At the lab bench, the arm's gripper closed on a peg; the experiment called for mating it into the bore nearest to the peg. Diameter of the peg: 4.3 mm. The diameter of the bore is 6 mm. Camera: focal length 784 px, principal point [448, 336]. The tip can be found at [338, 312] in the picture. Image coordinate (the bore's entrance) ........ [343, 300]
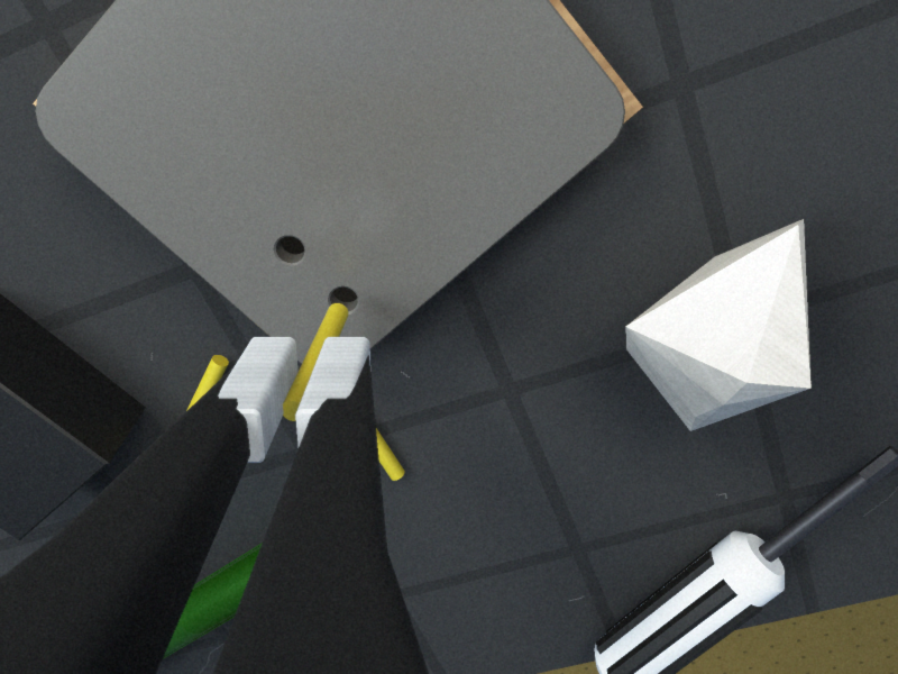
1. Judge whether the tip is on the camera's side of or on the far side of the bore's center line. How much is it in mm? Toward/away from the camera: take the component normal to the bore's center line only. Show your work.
Tip at [338, 312], bore at [343, 300]
Gap along the axis ≈ 8.5 mm
Pushed straight in, it lands at [342, 295]
Its miss has a component of 4.7 px towards the camera
Scale that way ≈ 4.17 px/mm
Offset = 4.7 / 4.17 = 1.1 mm
So: 1.1 mm to the camera's side
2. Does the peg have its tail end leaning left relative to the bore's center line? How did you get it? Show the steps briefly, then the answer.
Tip at [338, 312]
30 mm back along its center line: [300, 396]
If it were straight, that would be at [318, 386]
The difference has a component of 15.2 px left
At about 5.83 px/mm, that's 15.2 / 5.83 = 2.6 mm
Its tail end leans asin(2.6 / 30) = 5° that way, so its tip points right
So: Yes
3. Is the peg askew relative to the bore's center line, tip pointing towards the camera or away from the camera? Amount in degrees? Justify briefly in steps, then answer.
Tip at [338, 312]
30 mm back along its center line: [300, 396]
If it were straight, that would be at [318, 386]
The difference has a component of 14.8 px away from the camera
At about 4.9 px/mm, that's 14.8 / 4.9 = 3.0 mm
Its tail end leans asin(3.0 / 30) = 6° that way, so its tip points towards the camera
So: 6° towards
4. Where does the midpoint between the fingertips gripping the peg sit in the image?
[311, 359]
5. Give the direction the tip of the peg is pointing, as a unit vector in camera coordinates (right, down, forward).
[0.10, -0.51, 0.85]
